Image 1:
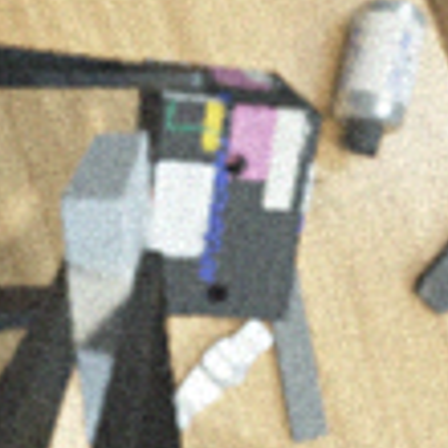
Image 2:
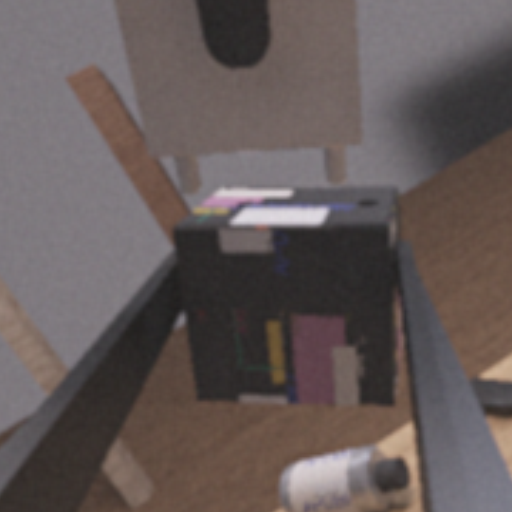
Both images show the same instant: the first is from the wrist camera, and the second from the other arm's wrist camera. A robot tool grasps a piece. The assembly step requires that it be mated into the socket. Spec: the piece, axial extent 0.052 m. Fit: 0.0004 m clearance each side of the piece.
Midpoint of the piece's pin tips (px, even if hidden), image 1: (133, 221)
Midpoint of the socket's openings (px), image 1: (226, 230)
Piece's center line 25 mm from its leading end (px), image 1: (120, 266)
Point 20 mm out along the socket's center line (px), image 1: (241, 264)
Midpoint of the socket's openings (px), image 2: (306, 203)
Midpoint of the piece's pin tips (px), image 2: (264, 186)
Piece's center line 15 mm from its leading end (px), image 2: (256, 122)
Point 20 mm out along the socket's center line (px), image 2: (301, 127)
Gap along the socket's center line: 10.4 mm
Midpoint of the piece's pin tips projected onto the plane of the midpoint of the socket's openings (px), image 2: (268, 229)
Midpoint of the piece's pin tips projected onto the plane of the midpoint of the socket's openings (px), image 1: (130, 205)
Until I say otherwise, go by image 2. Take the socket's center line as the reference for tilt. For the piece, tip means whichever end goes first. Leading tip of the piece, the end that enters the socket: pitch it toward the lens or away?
Toward the lens
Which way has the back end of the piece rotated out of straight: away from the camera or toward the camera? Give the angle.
Toward the camera, 9°
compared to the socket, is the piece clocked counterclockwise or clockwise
counterclockwise
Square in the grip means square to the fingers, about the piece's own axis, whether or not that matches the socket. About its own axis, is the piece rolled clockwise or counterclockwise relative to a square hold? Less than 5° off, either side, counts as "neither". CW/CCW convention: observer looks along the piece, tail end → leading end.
neither
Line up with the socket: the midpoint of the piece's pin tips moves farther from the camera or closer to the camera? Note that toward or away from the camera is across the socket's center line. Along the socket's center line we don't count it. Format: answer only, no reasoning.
Farther
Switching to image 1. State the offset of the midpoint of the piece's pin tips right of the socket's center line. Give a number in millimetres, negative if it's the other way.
-19.3
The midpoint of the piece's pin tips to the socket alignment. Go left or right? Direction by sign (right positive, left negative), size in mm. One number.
19.3
